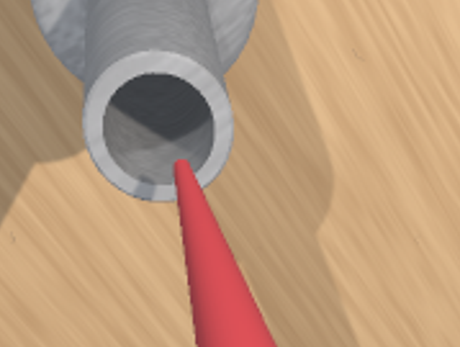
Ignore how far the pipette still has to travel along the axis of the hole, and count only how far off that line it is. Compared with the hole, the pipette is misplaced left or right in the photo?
Right

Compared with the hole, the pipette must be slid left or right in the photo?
Left

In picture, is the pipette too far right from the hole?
Yes

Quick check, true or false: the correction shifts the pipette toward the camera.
True

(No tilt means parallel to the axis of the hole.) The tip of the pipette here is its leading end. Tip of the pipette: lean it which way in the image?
Right

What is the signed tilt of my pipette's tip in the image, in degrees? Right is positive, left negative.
-4.4°

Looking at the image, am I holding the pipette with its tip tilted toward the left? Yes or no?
Yes

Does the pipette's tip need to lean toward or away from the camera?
It needs to lean away from the camera.

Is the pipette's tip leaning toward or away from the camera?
It's leaning toward the camera.
